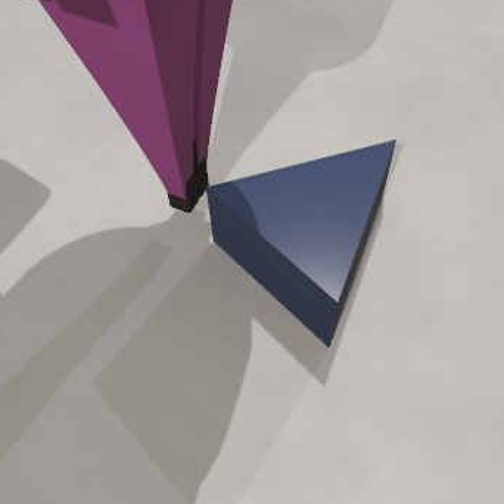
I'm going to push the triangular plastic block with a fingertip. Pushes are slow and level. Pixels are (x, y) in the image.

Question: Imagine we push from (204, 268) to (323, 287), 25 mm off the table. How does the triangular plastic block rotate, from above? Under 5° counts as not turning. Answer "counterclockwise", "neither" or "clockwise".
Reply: counterclockwise

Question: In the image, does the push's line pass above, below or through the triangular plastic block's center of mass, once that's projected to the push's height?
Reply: Below it

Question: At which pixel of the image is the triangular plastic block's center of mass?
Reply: (311, 231)

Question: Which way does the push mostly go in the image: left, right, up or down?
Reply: right
